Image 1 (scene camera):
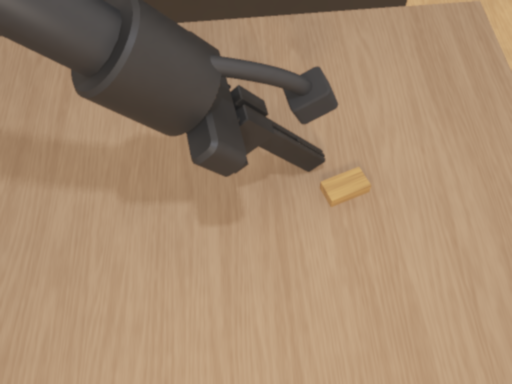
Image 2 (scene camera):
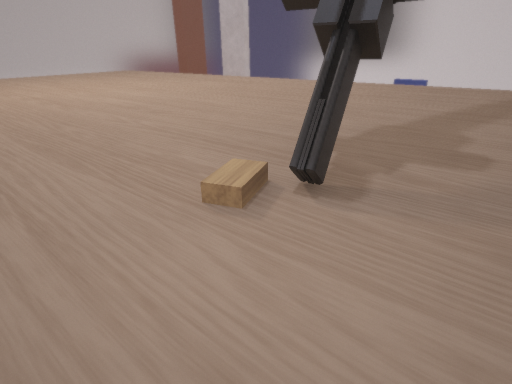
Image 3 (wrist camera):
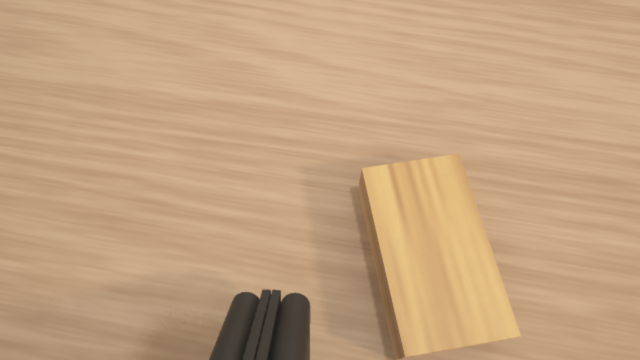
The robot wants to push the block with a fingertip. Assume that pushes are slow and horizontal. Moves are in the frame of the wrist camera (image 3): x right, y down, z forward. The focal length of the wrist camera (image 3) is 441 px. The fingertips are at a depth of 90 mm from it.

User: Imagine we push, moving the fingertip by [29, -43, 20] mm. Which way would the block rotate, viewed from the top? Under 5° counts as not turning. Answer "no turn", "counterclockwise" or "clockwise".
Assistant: clockwise
